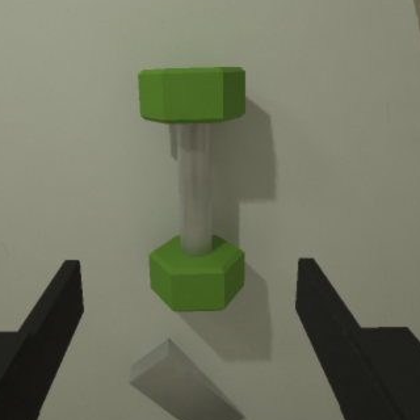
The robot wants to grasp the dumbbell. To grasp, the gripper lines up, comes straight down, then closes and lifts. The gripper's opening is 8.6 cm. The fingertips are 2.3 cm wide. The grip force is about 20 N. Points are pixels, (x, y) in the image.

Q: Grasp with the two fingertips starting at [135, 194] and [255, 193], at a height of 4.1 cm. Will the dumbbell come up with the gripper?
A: No
